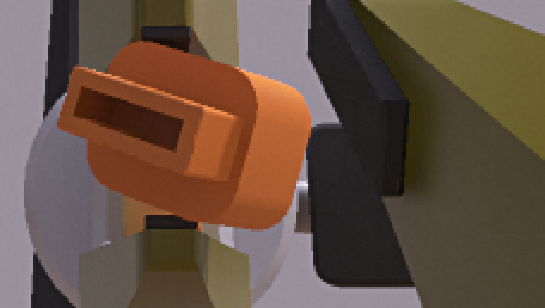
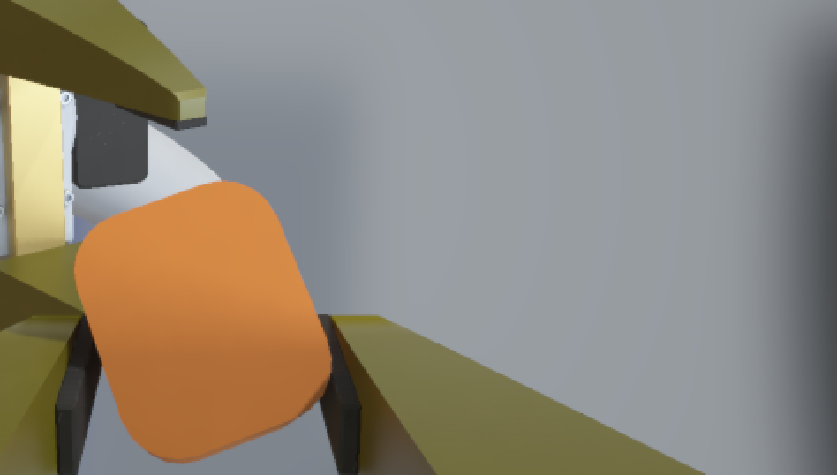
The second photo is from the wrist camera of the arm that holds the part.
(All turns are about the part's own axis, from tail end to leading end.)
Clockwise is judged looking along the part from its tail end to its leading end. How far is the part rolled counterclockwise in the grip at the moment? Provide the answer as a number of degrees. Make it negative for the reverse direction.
20

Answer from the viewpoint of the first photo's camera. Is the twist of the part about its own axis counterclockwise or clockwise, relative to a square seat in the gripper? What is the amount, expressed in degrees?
Clockwise, 20 deg
